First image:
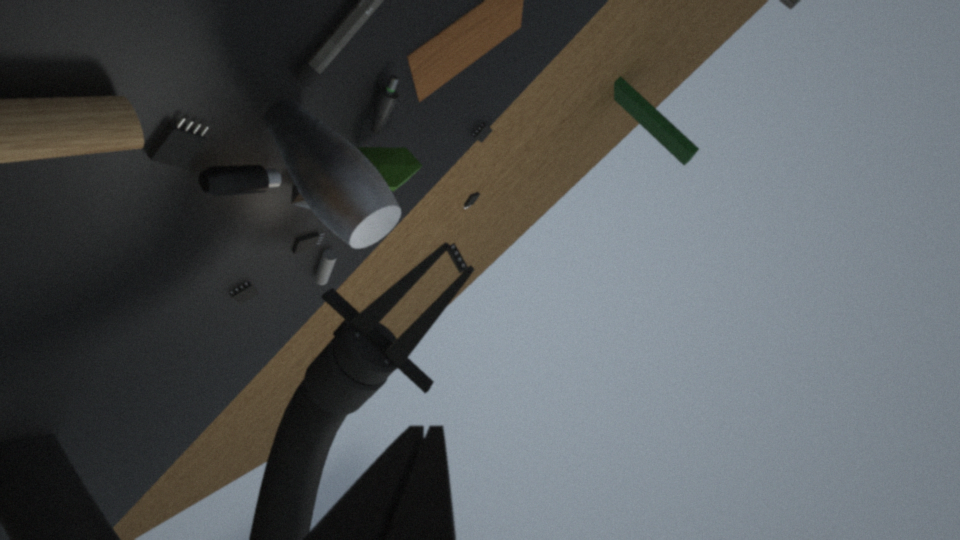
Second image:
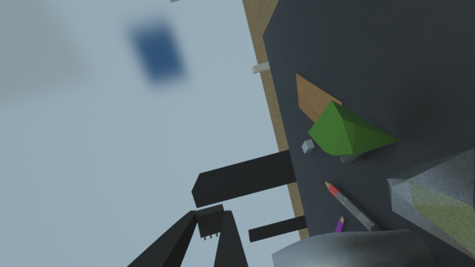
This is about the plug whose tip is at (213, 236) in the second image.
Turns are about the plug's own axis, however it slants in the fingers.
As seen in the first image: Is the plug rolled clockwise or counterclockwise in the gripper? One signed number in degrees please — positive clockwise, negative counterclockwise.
17
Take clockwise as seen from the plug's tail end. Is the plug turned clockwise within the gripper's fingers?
no
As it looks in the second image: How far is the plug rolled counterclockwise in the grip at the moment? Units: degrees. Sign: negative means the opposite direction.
17
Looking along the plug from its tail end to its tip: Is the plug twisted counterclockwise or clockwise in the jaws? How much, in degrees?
counterclockwise, 17°
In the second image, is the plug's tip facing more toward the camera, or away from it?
away
